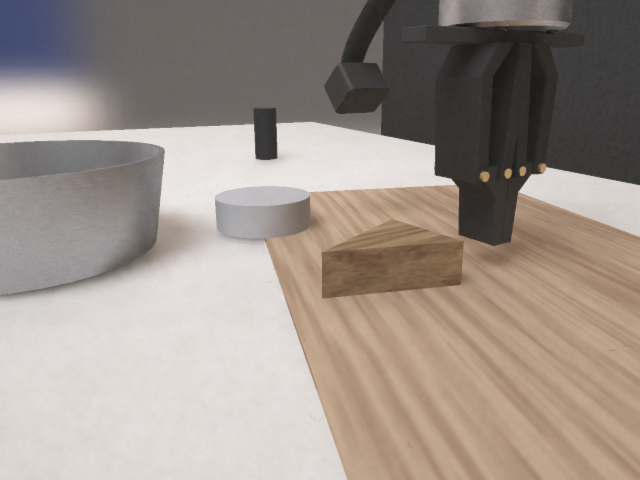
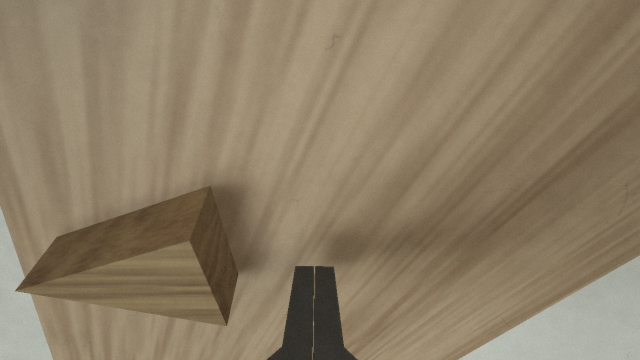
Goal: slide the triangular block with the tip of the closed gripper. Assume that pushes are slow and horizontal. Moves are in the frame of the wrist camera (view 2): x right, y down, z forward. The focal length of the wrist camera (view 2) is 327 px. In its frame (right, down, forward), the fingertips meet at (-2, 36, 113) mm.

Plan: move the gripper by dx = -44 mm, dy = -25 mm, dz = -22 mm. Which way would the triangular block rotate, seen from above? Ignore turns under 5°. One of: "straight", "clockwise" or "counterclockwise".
counterclockwise

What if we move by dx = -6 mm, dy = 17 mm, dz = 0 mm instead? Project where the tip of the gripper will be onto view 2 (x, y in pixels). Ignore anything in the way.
(297, 334)

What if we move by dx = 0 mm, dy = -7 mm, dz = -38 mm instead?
(311, 307)

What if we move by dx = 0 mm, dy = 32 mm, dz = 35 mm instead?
(315, 331)

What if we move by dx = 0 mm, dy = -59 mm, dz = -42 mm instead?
(310, 76)
